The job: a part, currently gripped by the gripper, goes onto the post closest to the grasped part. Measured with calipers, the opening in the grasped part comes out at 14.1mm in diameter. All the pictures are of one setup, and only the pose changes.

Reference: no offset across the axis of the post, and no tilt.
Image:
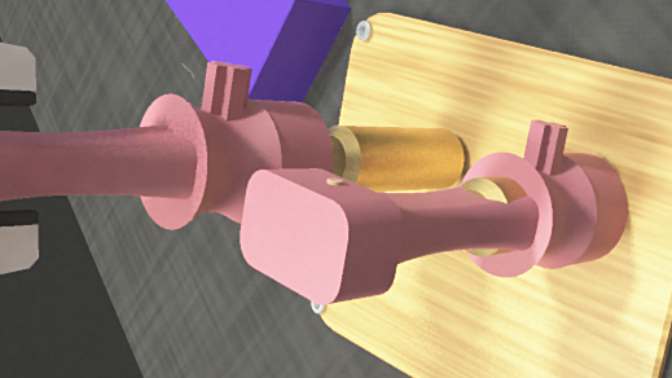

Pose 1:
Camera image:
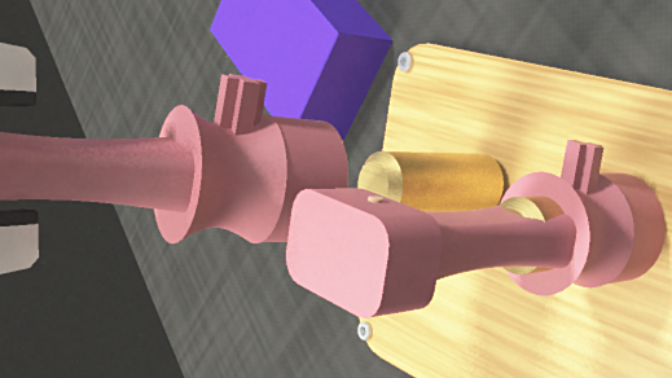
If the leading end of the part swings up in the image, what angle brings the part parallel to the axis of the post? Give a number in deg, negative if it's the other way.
+3
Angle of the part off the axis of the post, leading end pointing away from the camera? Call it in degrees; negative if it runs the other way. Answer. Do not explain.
-8
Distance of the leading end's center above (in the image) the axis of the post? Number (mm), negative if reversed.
+1
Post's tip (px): [372, 184]
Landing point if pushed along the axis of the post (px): [392, 180]

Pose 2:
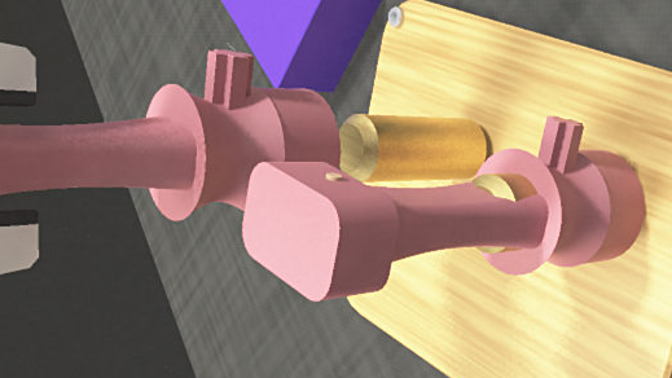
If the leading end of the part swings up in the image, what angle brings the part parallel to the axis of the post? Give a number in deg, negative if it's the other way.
-2
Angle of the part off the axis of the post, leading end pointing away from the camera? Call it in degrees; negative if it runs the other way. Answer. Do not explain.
-1
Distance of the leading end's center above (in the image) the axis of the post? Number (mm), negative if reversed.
0
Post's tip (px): [348, 148]
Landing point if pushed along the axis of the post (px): [354, 148]

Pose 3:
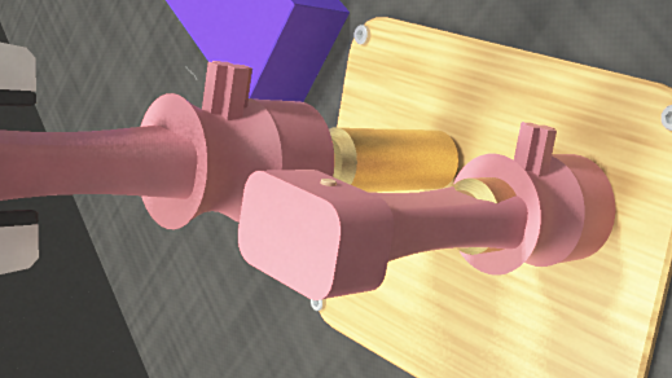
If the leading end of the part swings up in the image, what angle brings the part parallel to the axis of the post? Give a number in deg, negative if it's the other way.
0
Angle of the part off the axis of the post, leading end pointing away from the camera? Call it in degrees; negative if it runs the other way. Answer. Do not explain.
0
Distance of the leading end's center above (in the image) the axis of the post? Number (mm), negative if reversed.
0
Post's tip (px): [326, 161]
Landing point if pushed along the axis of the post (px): [343, 159]

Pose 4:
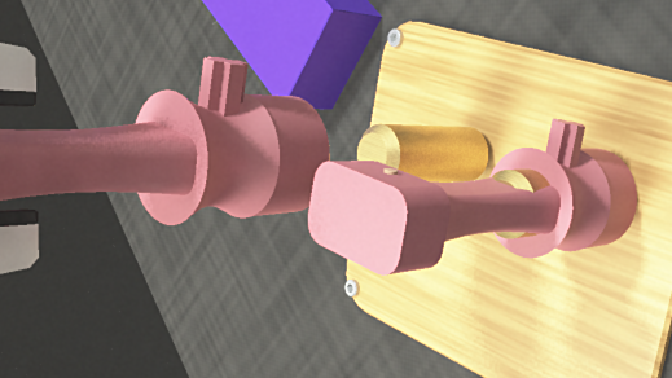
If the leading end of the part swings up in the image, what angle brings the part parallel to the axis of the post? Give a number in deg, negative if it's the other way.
-1
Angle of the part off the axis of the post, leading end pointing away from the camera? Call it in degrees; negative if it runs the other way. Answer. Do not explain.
+2
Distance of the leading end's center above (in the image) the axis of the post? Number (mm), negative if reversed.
0
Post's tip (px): [371, 154]
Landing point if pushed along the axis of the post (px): [394, 153]

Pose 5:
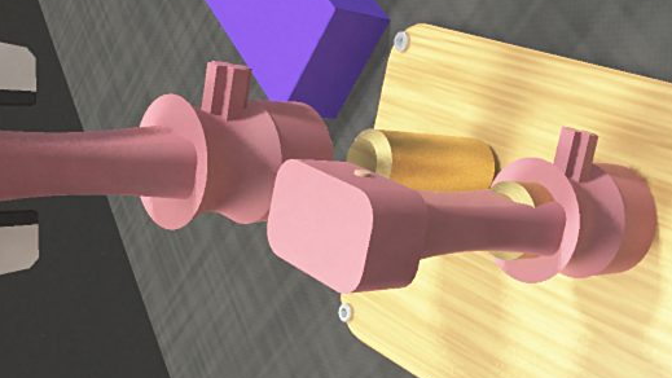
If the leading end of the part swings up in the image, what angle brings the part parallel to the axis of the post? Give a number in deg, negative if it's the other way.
-3
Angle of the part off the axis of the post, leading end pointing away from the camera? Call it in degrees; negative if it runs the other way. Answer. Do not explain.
+3
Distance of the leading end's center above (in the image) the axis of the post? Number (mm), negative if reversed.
0
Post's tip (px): [361, 162]
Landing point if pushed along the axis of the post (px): [350, 163]

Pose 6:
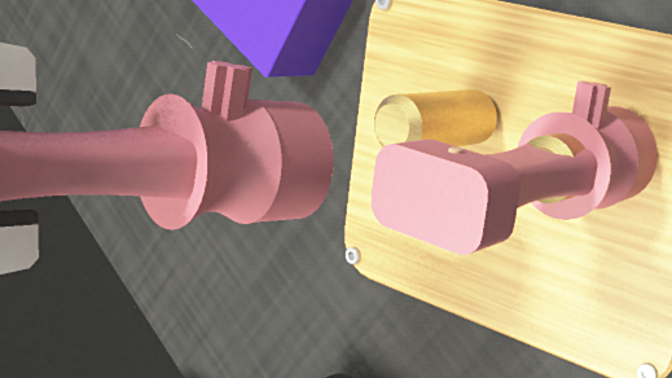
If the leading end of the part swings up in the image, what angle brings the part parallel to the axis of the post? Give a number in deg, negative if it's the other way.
+6
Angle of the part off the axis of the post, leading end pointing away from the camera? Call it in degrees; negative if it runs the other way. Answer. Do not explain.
-6
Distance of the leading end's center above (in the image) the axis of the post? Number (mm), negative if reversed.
-4
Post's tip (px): [391, 126]
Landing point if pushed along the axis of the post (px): [394, 146]

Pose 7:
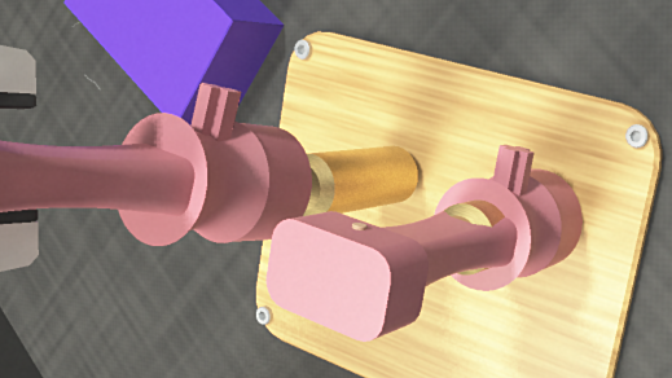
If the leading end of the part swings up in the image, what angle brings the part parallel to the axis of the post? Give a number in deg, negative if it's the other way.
+7
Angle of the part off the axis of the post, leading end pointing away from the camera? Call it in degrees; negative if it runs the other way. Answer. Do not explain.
+1
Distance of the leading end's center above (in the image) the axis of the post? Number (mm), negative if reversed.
+2
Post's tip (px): [302, 187]
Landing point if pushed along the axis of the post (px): [304, 178]
